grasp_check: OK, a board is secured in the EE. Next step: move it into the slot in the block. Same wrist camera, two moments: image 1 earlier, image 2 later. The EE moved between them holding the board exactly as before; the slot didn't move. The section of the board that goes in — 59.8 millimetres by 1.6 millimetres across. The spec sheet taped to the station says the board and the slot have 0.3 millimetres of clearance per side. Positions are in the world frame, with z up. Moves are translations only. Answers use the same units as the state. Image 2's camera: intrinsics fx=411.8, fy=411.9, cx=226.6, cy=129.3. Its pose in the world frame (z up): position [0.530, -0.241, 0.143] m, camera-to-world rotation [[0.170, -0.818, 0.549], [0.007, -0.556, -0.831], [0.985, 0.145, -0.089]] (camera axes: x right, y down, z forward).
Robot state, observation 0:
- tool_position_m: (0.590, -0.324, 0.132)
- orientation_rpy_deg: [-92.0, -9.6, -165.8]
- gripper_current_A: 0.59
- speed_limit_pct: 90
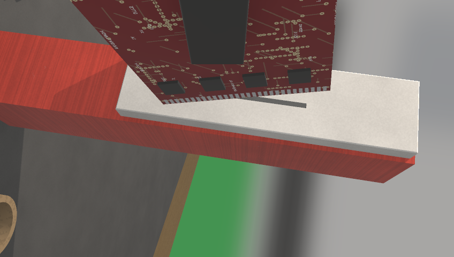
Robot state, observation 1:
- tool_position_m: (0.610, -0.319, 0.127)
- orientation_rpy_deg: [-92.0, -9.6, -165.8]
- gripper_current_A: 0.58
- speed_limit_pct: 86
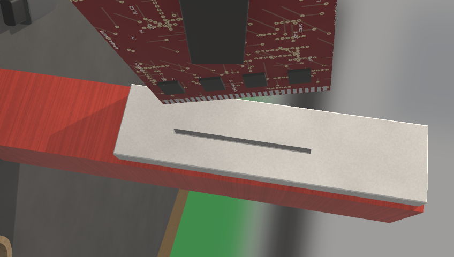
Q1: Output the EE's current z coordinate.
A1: 0.127

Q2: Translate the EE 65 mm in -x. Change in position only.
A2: (-0.065, 0.000, 0.000)

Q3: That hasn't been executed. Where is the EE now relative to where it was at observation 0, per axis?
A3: (0.020, 0.005, -0.005)

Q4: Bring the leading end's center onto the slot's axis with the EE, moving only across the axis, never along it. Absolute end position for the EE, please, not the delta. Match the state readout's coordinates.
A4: (0.604, -0.321, 0.127)
